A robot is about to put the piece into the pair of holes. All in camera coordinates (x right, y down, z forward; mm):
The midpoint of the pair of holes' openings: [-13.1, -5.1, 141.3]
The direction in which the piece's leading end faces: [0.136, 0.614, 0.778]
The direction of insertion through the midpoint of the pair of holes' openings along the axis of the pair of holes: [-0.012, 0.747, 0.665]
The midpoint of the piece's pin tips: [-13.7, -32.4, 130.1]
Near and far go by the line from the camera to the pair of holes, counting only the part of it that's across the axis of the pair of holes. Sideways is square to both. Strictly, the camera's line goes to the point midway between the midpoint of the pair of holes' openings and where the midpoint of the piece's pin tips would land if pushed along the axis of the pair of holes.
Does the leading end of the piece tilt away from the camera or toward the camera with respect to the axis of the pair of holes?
Away
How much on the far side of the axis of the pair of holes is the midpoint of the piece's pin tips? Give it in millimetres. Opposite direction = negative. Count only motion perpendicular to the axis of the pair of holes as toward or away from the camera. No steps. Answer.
+10
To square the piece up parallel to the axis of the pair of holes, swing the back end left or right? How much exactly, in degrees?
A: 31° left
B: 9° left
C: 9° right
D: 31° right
C
